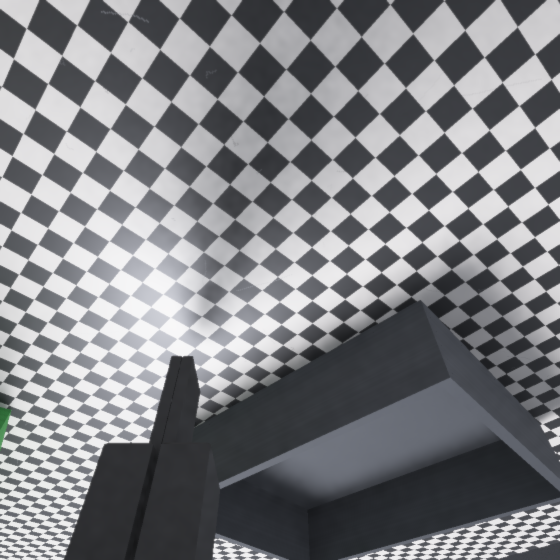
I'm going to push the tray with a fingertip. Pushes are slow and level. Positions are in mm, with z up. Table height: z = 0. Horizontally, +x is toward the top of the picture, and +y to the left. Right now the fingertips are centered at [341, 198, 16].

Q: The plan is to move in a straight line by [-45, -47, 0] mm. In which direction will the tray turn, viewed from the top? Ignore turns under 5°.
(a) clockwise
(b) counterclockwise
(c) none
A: c

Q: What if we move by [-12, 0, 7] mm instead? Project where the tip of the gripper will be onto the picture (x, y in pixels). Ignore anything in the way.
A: [188, 408]

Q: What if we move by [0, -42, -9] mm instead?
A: [301, 354]

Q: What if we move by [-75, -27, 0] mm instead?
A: [266, 470]
